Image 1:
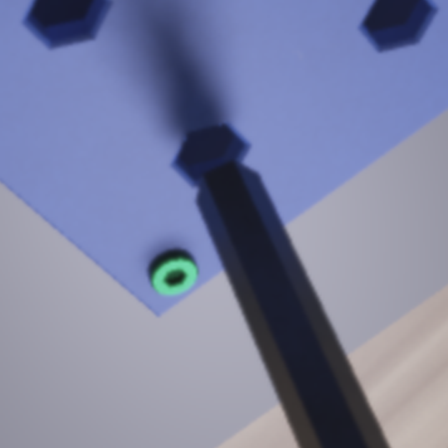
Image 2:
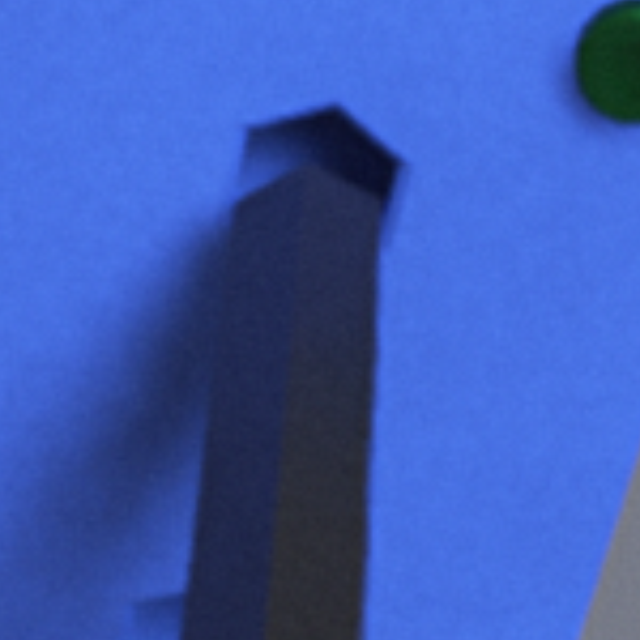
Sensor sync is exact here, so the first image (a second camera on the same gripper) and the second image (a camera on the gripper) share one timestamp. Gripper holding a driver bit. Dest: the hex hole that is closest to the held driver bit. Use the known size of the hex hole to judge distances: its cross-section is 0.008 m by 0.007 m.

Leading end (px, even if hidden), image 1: (225,184)
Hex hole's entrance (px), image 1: (211,155)
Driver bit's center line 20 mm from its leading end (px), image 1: (287,320)
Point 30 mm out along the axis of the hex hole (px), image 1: (303,362)
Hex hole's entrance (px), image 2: (313,192)
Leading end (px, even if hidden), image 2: (309,234)
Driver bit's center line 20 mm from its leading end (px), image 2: (289,472)
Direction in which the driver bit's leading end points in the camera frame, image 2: [0.00, -0.57, 0.82]
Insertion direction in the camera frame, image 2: [0.00, -0.57, 0.82]
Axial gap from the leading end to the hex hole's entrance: 4.6 mm
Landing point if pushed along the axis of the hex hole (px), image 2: (313,186)
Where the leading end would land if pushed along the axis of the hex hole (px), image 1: (213,156)

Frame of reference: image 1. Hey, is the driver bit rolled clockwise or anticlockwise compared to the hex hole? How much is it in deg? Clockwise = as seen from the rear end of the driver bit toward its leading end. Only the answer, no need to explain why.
14 deg anticlockwise

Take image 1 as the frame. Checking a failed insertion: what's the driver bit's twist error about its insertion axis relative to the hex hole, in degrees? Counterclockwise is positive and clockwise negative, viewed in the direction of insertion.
14°
